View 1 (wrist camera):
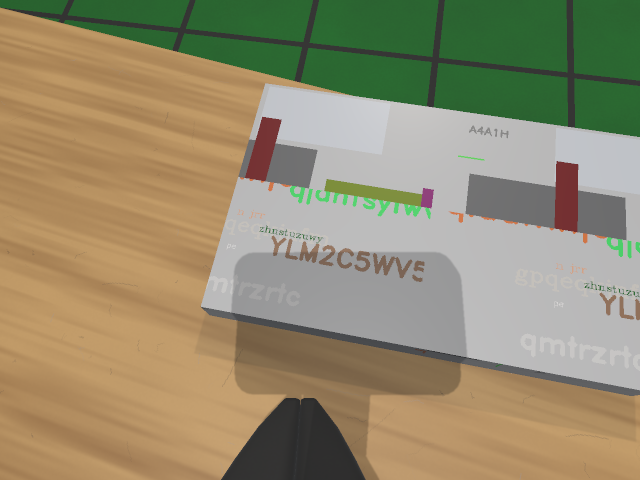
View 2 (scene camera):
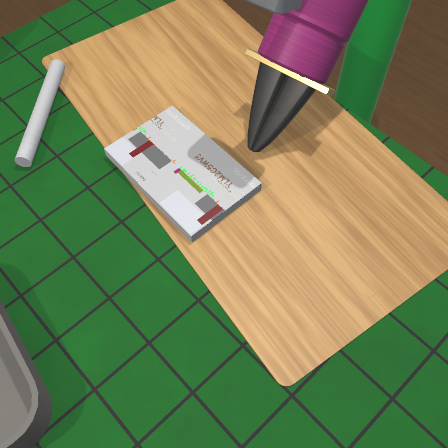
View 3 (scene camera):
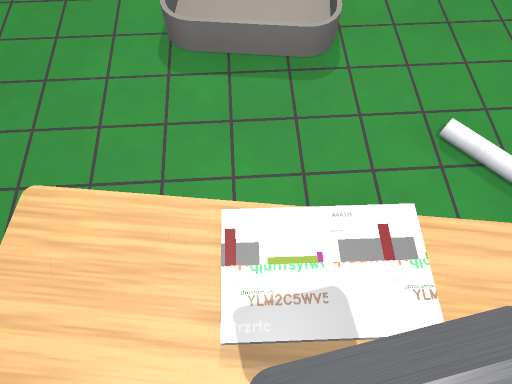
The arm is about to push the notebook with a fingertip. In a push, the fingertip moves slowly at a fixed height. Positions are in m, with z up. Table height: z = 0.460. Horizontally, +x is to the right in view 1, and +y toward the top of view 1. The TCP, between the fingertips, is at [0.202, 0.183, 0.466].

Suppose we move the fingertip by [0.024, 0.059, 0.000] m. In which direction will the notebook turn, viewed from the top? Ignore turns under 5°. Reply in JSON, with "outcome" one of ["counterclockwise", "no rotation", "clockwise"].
{"outcome": "clockwise"}

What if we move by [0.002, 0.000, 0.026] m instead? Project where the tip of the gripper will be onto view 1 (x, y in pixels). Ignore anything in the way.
[301, 406]
